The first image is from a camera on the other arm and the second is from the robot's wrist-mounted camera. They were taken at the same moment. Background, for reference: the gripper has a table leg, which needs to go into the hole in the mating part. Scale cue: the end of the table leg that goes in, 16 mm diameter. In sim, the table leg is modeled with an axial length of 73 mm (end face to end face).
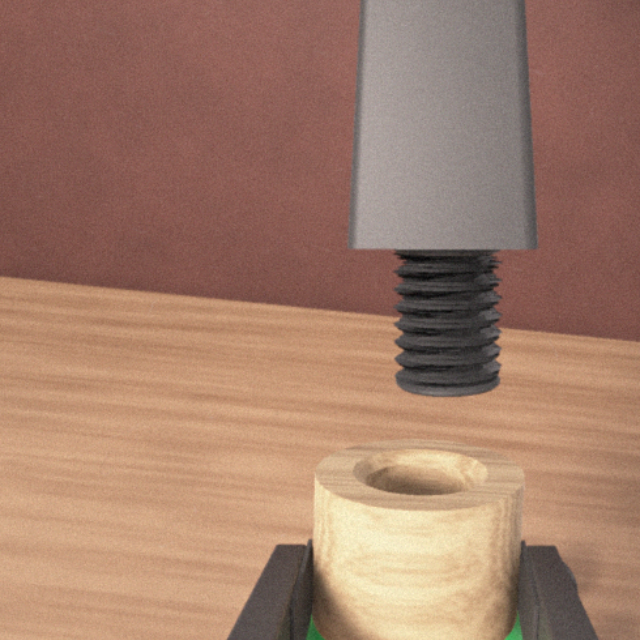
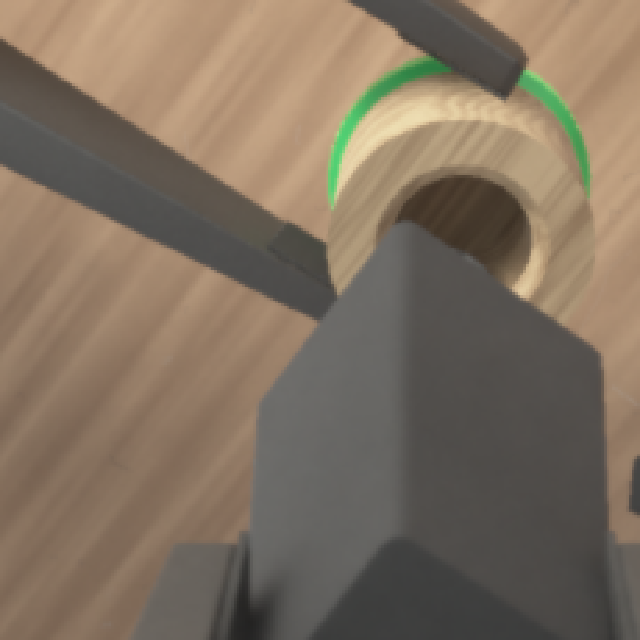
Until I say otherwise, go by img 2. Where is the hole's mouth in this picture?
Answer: (462, 247)
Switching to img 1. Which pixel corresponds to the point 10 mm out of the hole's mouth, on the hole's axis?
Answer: (423, 405)
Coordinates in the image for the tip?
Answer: (448, 384)
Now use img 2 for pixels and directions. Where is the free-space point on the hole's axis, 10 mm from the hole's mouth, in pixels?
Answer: (463, 280)
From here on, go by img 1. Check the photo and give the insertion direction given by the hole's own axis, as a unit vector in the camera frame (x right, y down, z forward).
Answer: [-0.04, 0.99, 0.11]
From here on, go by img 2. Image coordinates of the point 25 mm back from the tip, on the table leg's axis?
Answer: (430, 404)
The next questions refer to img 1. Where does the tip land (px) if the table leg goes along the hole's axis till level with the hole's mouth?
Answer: (444, 475)
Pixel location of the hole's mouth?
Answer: (420, 470)
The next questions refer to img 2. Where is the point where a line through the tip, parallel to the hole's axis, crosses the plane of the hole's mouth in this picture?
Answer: (432, 264)
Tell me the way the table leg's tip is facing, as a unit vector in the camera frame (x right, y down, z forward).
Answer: [-0.06, -0.21, 0.98]
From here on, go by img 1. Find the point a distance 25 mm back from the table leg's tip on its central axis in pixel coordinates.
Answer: (447, 213)
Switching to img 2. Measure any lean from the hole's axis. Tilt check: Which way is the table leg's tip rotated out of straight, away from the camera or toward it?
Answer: The tip is rotated 3° away from the camera.
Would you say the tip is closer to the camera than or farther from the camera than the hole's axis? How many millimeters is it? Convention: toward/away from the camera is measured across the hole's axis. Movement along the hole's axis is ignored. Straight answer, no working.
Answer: 2 mm farther
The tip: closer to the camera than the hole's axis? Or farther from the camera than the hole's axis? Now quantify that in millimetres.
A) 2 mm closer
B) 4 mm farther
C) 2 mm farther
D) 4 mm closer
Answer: C
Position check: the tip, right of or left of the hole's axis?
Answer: left
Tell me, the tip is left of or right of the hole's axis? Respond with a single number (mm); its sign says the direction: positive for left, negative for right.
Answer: +4
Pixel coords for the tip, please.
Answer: (431, 311)
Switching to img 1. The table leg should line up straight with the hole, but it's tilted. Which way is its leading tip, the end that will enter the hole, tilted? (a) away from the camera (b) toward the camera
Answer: a
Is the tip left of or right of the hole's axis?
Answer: right
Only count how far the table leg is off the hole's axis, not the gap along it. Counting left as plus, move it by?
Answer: 4 mm
